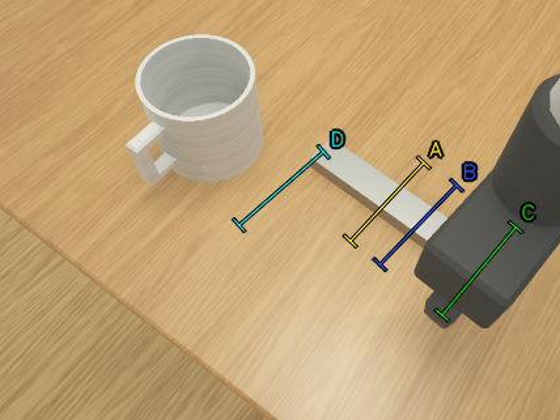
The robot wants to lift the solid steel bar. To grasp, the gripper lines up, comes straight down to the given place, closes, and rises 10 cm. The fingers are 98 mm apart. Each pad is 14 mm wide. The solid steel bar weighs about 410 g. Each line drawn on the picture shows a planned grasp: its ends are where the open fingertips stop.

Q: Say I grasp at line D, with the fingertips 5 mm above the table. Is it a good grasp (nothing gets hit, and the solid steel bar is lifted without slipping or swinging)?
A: No
